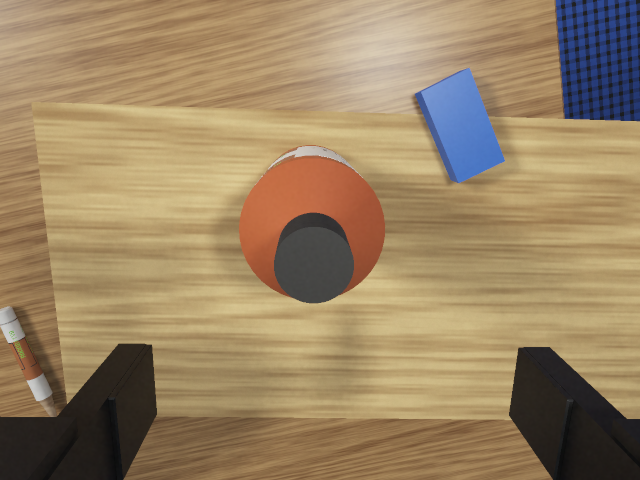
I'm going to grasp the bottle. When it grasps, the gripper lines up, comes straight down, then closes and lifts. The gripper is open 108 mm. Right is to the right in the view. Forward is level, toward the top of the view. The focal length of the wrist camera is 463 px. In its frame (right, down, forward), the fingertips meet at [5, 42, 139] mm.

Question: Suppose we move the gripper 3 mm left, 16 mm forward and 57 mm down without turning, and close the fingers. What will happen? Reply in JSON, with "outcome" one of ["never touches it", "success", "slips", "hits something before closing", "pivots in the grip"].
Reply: {"outcome": "success"}

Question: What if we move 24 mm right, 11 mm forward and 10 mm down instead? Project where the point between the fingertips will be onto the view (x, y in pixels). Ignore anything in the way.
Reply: [409, 332]

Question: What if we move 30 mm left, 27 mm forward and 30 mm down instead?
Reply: [245, 265]
